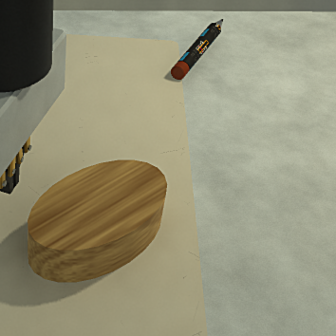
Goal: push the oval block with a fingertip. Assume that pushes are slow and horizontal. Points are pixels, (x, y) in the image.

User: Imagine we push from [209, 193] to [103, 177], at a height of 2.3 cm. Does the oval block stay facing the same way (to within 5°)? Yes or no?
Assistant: No
